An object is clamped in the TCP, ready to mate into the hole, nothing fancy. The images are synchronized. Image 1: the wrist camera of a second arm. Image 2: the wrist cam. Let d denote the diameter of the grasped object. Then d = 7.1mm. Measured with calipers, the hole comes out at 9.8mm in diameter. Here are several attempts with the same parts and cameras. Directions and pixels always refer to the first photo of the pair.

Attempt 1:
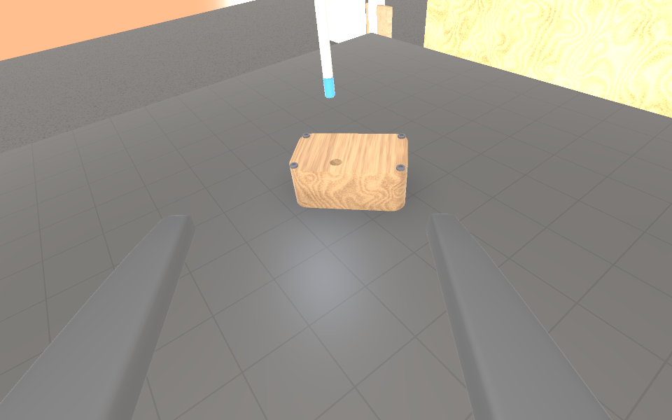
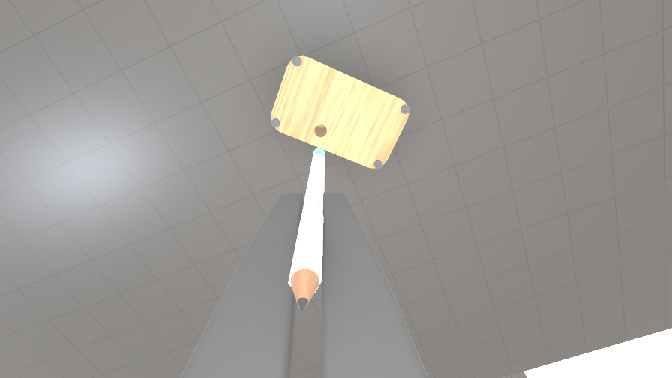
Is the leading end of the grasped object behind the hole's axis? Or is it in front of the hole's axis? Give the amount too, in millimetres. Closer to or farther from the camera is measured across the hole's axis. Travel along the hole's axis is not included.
2 mm in front
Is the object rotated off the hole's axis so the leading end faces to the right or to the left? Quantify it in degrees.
0 degrees
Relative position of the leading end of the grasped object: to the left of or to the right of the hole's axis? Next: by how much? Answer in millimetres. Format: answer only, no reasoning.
1 mm right
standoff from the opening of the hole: 57 mm

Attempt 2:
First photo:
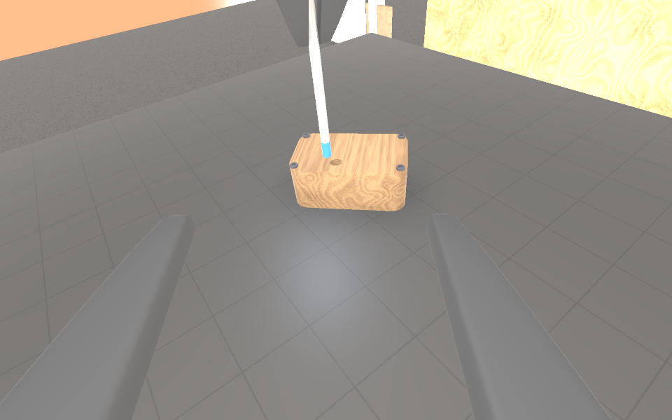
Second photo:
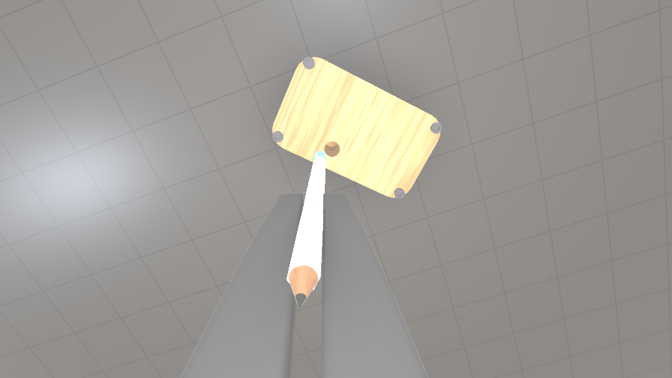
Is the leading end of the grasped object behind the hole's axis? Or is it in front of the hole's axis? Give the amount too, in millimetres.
4 mm in front
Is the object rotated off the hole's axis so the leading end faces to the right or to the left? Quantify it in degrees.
0 degrees
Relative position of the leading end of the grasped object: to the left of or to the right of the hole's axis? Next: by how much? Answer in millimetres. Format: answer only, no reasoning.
7 mm left
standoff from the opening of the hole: 9 mm

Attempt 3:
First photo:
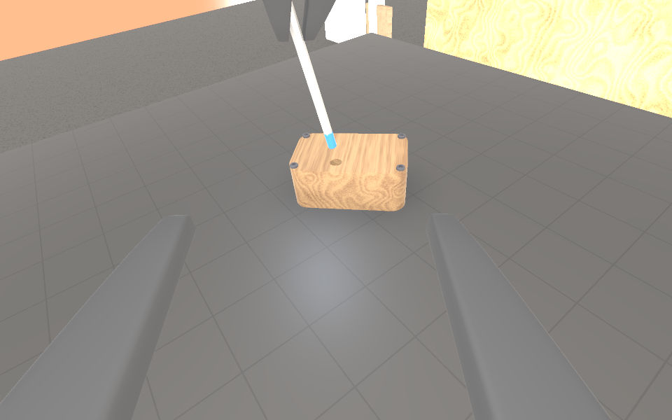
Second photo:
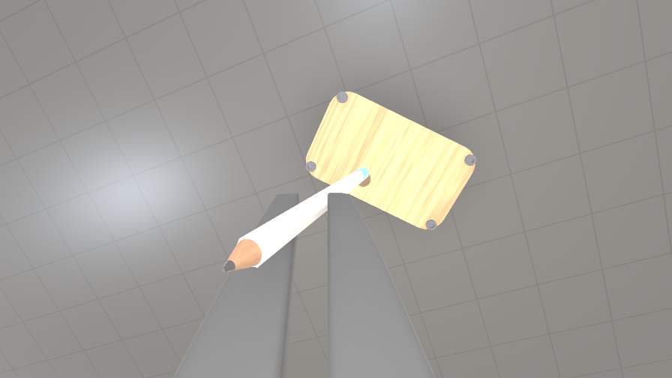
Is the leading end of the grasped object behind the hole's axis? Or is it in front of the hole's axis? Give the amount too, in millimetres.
6 mm behind
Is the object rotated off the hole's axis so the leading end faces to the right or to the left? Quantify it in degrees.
10 degrees right
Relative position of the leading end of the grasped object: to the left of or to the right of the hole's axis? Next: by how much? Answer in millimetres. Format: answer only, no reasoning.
1 mm left
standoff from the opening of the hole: 11 mm

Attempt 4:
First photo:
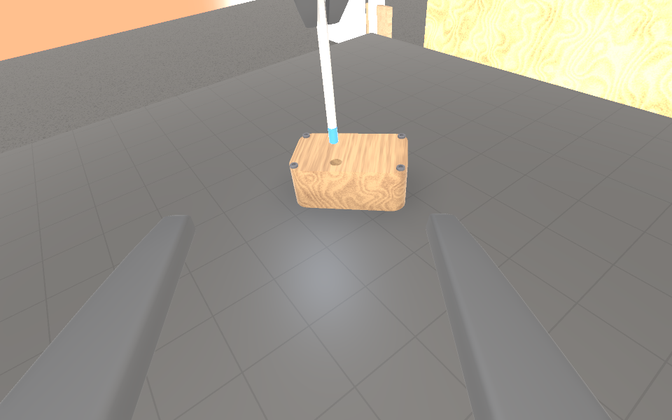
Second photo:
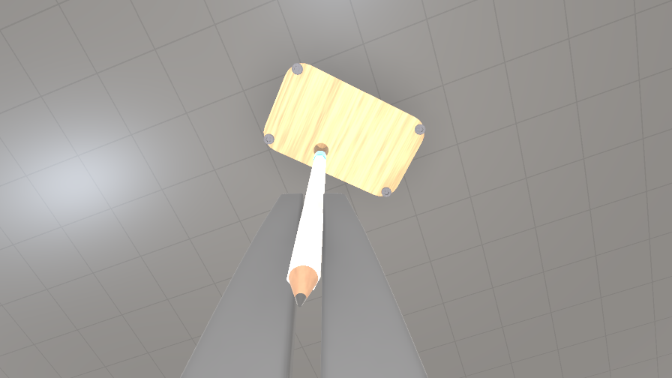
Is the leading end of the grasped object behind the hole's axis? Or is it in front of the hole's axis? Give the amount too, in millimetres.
0 mm
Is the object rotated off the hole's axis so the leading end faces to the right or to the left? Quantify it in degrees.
0 degrees
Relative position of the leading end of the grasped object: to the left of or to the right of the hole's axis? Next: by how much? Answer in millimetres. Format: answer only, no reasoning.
0 mm
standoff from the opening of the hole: 19 mm
